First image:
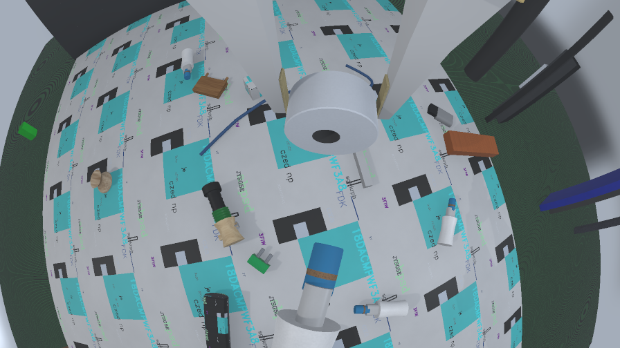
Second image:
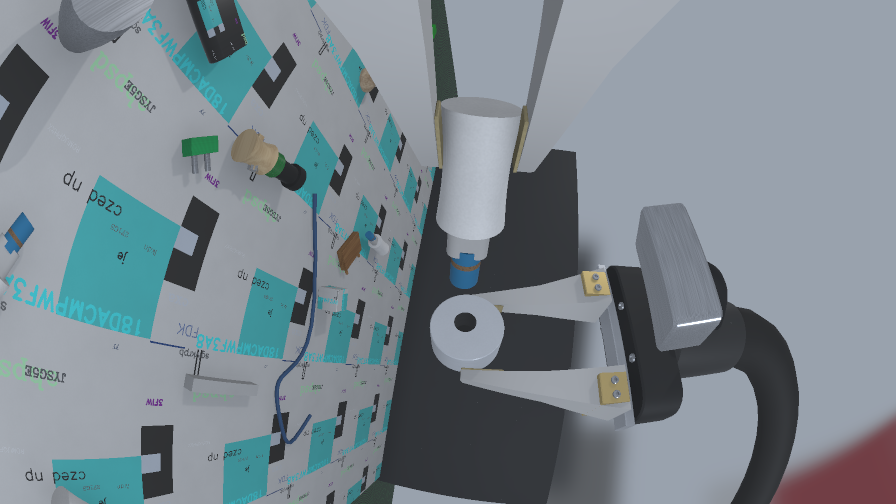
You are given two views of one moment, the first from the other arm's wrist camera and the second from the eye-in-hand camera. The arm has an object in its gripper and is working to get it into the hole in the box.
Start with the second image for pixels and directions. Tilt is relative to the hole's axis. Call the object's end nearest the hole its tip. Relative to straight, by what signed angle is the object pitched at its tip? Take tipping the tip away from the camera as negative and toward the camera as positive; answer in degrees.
+10°

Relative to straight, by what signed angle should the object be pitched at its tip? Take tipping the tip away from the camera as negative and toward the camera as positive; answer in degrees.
-10°

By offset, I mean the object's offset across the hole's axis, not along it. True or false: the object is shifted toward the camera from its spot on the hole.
True

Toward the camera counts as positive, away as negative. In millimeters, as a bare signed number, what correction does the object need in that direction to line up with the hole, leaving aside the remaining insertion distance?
-3.7

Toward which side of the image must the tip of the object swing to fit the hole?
Right

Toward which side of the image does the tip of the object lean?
Left

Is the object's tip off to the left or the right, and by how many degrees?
The left, 2°

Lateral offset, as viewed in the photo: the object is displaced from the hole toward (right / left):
Left

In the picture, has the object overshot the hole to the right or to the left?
It has overshot to the left.
